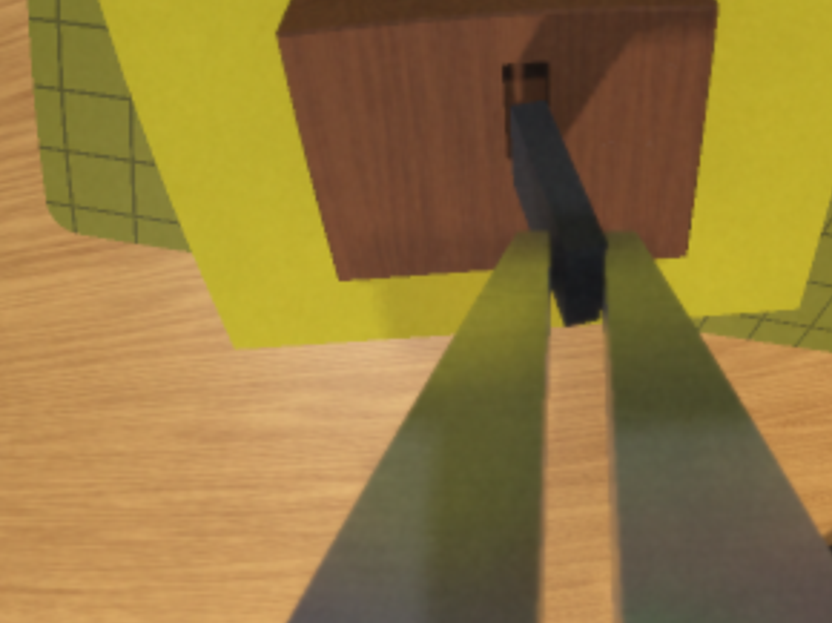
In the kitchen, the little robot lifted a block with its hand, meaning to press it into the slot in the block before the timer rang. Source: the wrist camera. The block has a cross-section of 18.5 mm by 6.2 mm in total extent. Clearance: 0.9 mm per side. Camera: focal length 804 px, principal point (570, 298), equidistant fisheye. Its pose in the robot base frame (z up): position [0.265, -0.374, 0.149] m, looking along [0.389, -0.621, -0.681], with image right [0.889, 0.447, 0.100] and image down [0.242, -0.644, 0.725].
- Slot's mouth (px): (527, 112)
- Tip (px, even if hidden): (527, 139)
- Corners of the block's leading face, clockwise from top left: (514, 105), (538, 101), (538, 170), (516, 174)
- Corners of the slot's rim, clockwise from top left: (501, 64), (548, 61), (550, 156), (507, 159)
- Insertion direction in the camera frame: [-0.10, -0.73, 0.68]
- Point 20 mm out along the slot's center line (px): (534, 181)
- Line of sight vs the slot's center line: 34°
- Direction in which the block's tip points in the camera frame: [-0.29, -0.77, 0.57]
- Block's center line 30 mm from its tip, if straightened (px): (539, 255)
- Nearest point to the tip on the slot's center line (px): (528, 120)
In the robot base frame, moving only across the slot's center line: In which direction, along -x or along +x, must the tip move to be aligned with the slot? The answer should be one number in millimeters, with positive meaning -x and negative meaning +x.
+2
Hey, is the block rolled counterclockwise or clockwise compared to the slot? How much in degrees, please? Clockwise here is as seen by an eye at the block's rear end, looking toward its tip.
0°
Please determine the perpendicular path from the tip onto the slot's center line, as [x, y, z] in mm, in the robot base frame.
[-1.6, 3.8, 0.0]
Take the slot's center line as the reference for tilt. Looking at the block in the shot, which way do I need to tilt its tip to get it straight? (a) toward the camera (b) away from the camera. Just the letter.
b
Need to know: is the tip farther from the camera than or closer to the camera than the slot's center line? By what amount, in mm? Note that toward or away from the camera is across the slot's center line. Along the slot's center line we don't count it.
Farther, 4 mm
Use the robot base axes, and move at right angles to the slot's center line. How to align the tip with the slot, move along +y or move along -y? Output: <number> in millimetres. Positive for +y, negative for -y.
+4
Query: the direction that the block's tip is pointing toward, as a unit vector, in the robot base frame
[-0.22, 0.02, -0.97]
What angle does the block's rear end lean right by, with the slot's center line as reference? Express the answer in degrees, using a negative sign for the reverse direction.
+11
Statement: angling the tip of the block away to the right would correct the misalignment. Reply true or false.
true
